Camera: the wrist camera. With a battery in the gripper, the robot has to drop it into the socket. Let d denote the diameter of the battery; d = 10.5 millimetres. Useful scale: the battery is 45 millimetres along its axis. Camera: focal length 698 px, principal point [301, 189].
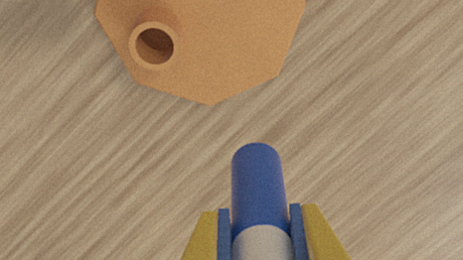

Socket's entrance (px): [154, 46]
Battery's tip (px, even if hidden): [256, 164]
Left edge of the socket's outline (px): [135, 43]
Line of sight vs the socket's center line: 20°
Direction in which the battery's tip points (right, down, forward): [-0.09, -0.51, 0.86]
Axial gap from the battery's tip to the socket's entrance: 78.8 mm
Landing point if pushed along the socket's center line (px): [247, 40]
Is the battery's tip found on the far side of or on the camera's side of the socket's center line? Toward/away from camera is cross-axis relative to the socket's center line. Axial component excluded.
Camera's side
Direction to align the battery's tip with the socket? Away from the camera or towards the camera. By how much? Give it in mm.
Away, 5.6 mm
